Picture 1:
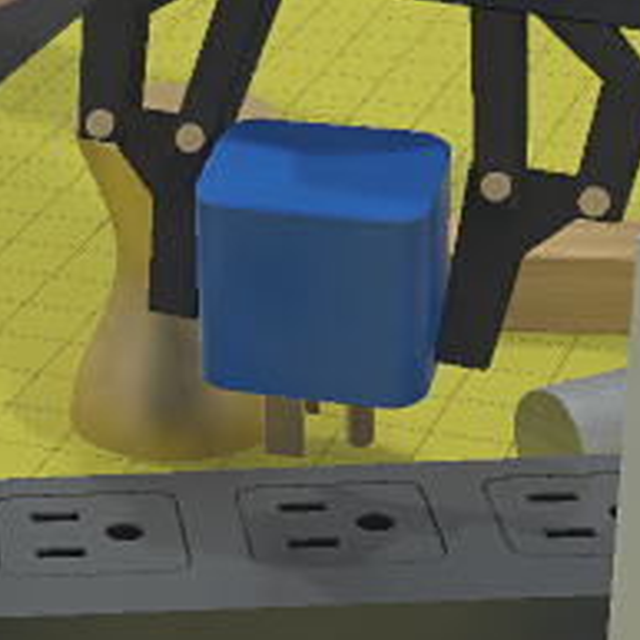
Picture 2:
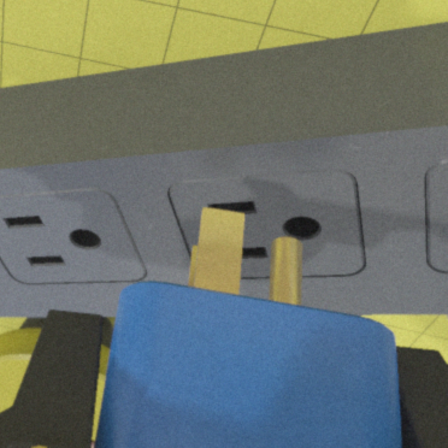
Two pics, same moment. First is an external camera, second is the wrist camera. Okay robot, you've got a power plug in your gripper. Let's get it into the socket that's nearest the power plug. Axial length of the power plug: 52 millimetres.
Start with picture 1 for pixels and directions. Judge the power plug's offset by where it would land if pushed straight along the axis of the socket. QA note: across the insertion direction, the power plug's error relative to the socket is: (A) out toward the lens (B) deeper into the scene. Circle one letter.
B

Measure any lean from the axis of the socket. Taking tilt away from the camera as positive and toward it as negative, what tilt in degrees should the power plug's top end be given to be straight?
+9.7°

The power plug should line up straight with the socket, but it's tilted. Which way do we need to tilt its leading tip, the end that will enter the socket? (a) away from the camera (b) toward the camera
b

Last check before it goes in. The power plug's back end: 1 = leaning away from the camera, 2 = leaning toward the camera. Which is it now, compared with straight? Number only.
2

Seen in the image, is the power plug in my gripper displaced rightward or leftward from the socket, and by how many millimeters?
Leftward, 2.8 mm

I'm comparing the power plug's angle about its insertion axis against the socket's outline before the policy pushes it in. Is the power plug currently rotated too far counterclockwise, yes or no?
No.

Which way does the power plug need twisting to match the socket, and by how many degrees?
Counterclockwise, 20.2°

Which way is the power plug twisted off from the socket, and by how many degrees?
Clockwise, 20.2°
